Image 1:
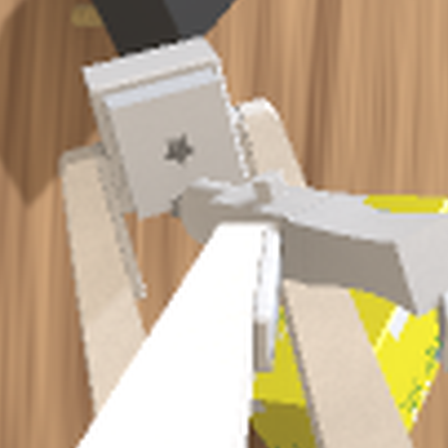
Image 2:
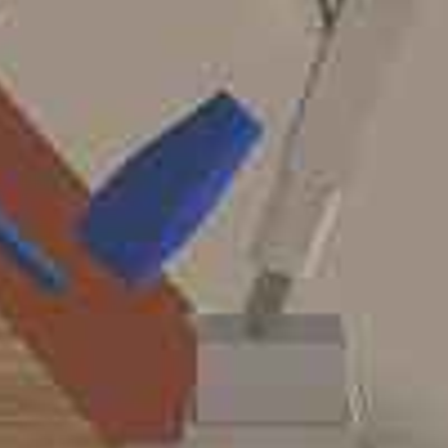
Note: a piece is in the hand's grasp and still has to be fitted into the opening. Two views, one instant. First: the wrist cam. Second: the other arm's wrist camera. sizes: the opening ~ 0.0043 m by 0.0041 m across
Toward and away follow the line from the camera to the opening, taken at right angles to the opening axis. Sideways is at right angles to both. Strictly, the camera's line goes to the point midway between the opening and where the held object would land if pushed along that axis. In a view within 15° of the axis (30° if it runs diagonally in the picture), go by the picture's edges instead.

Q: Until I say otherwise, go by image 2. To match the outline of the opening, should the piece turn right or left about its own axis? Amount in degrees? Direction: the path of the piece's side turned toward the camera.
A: Unclear from this view: probably between 13° left and 25° right. A closer look or another angle would help.

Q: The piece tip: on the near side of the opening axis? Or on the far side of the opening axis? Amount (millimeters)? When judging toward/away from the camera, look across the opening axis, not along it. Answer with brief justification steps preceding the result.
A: Image 2: tip at [252, 335], opening at [271, 327]
Image 1: tip at [179, 206], opening at [179, 150]
Let g be the gap along the axis, d the offset away from image 2's camera, and s the offset to the right in image 2
s ≈ -1.9 mm
In image 2 it looks -0.8 mm out along the axis: 0.98 g + 0.21 d = -0.8
In image 1 it looks 6.3 mm out along the axis: 0.28 g - 0.93 d + 0.24 s = 6.3
Solving: g = 0.7 mm, d = -7.1 mm
=> 7.1 mm to the near side

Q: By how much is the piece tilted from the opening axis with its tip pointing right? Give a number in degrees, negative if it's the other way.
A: -20

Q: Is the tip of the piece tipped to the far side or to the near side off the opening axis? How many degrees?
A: 4° to the near side
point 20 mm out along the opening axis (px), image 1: [203, 191]
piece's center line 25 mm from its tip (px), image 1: [275, 228]
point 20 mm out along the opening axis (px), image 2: [271, 140]
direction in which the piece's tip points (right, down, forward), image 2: [-0.34, 0.94, 0.00]
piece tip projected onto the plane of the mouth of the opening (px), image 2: [252, 342]
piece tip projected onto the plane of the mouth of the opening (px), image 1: [178, 204]
